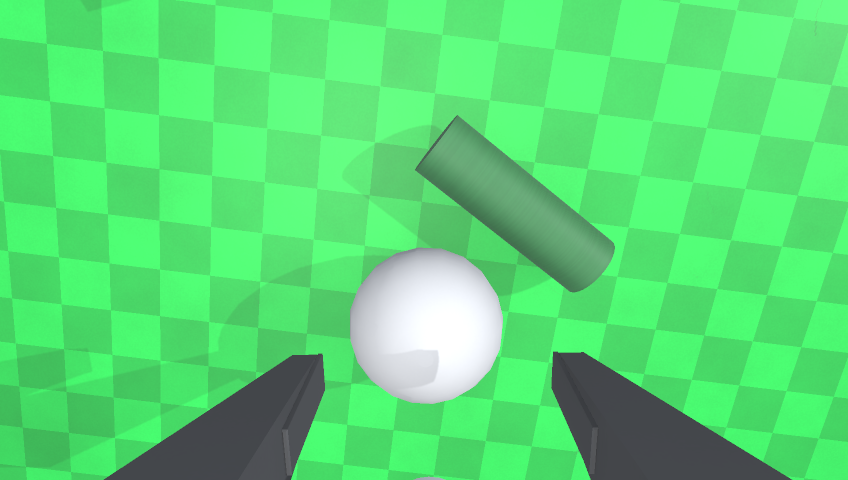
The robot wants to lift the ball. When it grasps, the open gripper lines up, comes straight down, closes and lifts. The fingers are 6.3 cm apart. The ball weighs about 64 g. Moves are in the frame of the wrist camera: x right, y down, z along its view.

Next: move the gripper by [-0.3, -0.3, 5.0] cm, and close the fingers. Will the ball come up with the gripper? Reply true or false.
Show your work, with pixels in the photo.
Open fingertips: [342, 329] and [509, 328]
Their height above the table: 3.5 cm
Way in: clear.
The fingers overlap it by 2.4 cm from their tips.
Width at the pads: 5.6 cm
Once gripped, the pads press on it about 10° from head-on.
Weight: about 64 g
Center of mass: [426, 323], 0.1 cm horizontally from the middle of where it's gripped
The pads can hold that.
Answer: true
